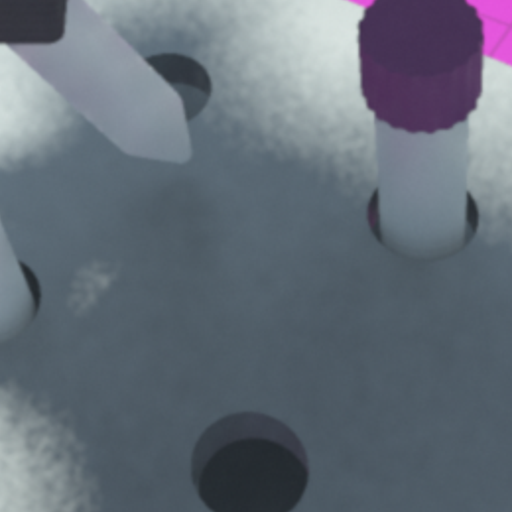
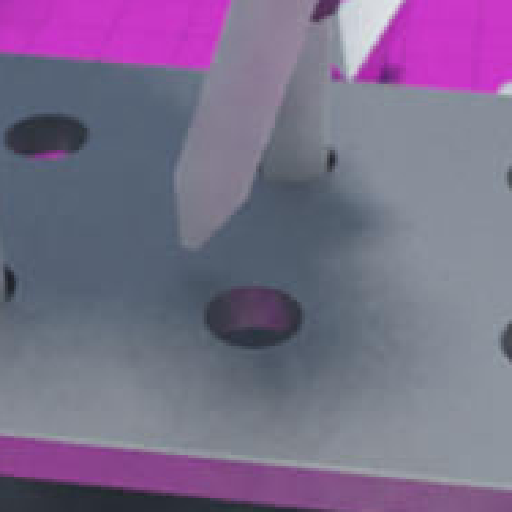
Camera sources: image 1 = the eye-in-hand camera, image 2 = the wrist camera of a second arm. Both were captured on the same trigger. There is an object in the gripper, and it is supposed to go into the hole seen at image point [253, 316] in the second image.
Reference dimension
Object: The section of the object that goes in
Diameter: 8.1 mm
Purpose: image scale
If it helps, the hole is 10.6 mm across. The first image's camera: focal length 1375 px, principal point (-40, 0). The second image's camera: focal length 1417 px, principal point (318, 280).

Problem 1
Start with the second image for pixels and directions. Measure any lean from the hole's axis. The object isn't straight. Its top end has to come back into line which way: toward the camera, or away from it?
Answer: toward
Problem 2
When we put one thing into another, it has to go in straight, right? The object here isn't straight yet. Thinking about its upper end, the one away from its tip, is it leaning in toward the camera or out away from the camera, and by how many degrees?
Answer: Out away from the camera, 11 degrees.
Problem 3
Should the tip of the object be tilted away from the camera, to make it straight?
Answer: Yes
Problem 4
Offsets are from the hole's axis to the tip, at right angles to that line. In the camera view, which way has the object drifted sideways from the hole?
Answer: To the left
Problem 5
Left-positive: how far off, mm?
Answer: 6.7 mm
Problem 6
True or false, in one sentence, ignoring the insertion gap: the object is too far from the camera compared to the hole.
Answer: True, it is too far from the camera.
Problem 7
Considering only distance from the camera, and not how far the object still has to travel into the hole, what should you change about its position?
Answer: Move it closer to the camera
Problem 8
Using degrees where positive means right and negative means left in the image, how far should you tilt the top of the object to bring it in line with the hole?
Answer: -19°
